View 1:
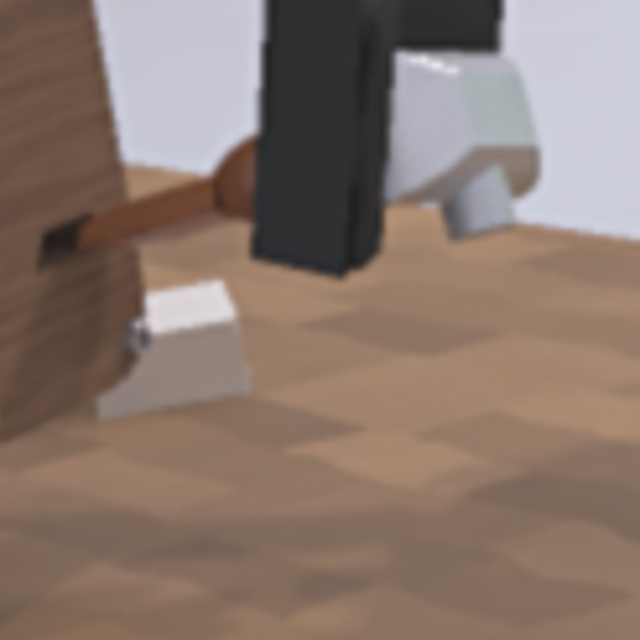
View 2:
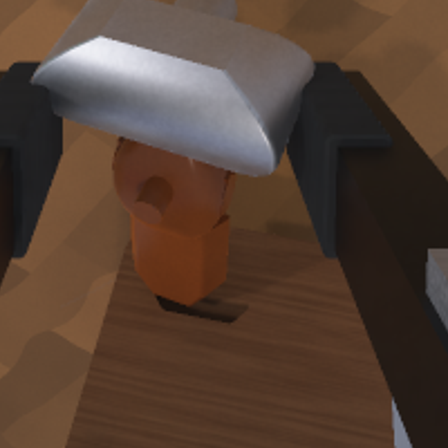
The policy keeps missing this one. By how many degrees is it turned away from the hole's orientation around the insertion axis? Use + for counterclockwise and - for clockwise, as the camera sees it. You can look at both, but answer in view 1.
-12°

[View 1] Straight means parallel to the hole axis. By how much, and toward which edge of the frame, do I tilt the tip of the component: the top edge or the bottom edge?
12° toward the top edge

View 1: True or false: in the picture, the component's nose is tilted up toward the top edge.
False

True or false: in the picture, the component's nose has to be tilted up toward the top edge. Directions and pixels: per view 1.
True

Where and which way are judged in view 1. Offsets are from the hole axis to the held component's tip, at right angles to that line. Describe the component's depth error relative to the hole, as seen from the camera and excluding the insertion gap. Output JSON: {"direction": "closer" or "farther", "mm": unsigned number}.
{"direction": "farther", "mm": 5.2}

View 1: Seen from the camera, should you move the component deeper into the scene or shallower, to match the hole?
Shallower

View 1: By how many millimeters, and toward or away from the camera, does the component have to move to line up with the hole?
5.2 mm toward the camera.
